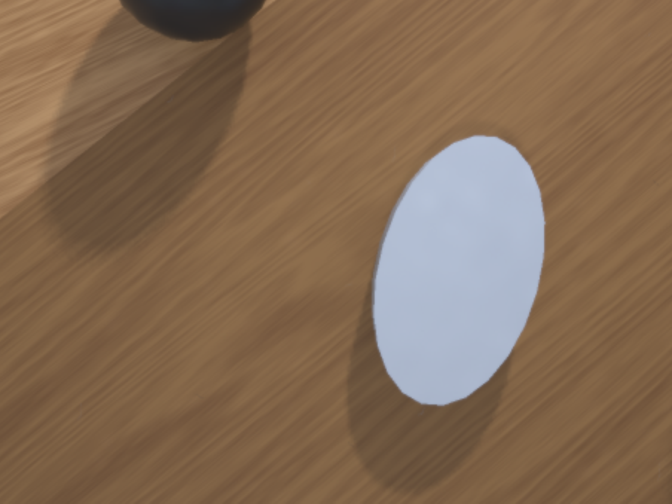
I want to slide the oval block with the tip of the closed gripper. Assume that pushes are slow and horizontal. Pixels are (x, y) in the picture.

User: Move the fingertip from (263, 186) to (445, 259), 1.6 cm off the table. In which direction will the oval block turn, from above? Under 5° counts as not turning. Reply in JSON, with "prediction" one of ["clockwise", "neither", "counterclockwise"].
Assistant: {"prediction": "neither"}
